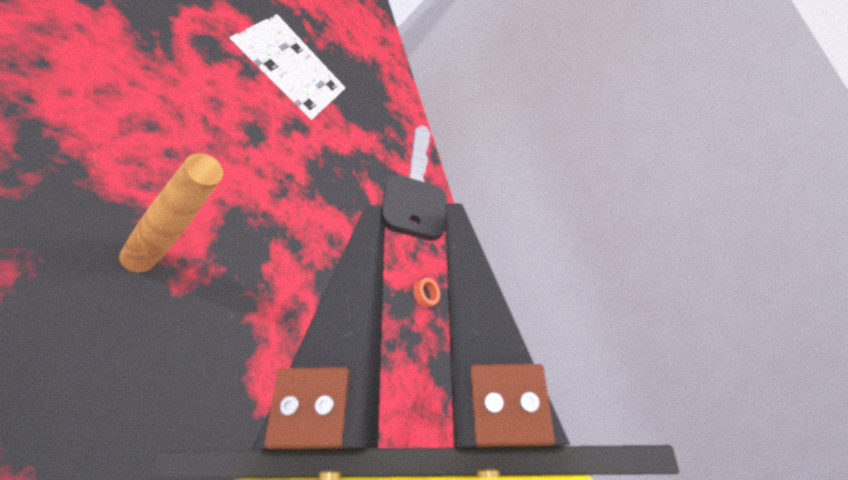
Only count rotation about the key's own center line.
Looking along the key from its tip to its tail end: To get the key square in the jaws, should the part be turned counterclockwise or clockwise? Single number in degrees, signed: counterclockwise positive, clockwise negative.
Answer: -22
